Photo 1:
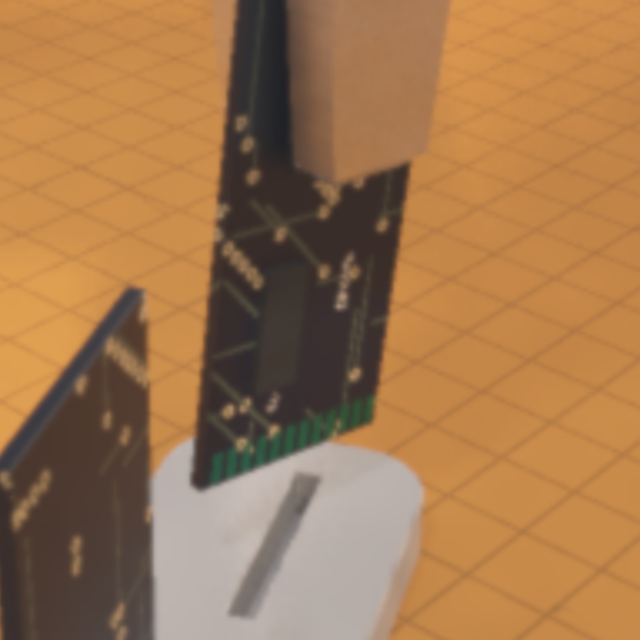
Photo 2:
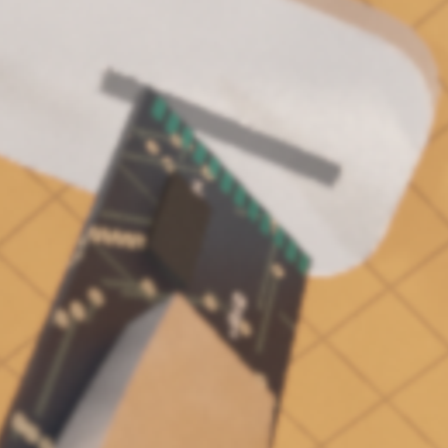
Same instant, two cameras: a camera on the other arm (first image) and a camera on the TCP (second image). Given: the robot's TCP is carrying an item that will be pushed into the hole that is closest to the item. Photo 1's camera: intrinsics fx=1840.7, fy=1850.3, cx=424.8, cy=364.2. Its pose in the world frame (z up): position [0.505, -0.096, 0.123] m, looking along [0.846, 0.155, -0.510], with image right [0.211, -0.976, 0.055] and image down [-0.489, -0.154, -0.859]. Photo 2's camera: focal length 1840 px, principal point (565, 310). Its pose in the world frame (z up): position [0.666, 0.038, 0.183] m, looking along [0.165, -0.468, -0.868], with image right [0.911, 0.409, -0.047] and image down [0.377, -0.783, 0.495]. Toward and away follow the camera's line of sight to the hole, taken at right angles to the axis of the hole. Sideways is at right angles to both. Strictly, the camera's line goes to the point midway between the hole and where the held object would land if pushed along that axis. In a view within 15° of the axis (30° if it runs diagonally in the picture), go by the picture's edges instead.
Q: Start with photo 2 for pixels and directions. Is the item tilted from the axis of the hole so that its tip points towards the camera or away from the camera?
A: towards

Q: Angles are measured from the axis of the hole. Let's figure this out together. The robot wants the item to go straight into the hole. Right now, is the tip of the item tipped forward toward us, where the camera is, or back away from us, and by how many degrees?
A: Forward toward us, 4 degrees.

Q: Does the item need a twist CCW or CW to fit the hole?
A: It needs a 31° twist CCW.

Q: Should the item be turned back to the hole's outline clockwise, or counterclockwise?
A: counterclockwise
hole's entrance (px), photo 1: (276, 539)
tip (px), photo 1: (285, 454)
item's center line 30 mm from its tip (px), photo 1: (317, 188)
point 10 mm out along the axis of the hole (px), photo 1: (277, 460)
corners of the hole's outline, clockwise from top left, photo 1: (296, 470), (322, 474), (253, 618), (225, 612)
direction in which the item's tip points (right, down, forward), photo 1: [-0.14, 0.88, 0.45]
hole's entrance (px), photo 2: (221, 129)
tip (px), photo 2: (228, 177)
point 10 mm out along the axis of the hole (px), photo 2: (200, 170)
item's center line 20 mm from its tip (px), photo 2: (194, 289)
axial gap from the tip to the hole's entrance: 9.0 mm
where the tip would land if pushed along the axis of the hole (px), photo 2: (245, 140)
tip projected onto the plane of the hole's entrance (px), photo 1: (284, 525)

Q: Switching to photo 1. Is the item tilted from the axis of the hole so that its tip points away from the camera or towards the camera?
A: towards

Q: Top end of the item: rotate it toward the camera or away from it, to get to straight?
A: Toward
